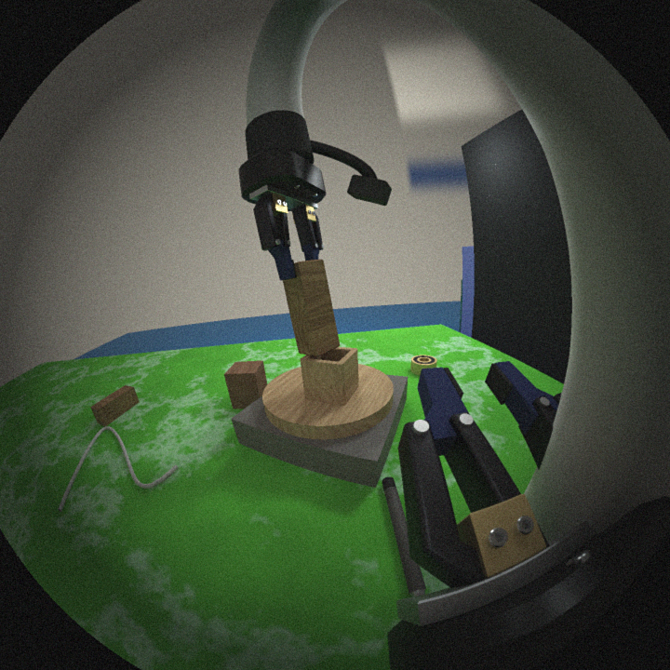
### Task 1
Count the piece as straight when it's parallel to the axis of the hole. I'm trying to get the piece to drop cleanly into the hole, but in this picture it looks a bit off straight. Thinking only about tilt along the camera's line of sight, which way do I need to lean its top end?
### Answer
Toward the camera
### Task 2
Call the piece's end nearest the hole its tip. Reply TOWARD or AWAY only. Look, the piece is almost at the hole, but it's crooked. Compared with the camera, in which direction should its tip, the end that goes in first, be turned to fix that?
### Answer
AWAY
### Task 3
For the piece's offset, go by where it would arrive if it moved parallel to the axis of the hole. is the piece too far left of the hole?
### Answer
yes
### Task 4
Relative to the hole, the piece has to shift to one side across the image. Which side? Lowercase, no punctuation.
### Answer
right
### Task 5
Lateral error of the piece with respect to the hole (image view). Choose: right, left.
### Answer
Left
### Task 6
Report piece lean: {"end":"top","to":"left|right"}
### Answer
{"end":"top","to":"left"}
